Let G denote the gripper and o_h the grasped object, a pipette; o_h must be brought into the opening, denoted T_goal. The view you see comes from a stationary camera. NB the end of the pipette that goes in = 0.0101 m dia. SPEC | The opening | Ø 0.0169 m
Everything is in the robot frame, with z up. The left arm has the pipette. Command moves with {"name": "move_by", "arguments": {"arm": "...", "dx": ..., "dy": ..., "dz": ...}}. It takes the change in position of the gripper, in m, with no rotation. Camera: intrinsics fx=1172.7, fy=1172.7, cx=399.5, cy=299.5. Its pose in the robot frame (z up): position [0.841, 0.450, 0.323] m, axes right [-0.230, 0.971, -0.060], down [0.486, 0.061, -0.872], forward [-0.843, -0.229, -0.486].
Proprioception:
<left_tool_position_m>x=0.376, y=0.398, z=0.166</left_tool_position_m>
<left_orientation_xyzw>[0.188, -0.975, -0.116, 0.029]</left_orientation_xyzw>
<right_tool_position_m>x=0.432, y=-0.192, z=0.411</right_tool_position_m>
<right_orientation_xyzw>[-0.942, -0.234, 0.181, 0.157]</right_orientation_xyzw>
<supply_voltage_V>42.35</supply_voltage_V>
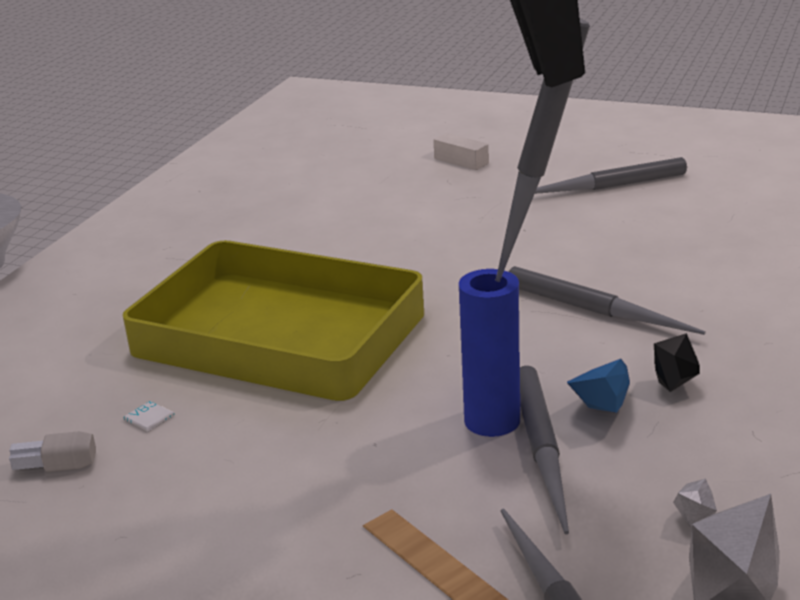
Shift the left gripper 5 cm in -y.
{"name": "move_by", "arguments": {"arm": "left", "dx": 0.000, "dy": -0.050, "dz": 0.000}}
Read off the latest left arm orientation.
[0.188, -0.975, -0.116, 0.029]
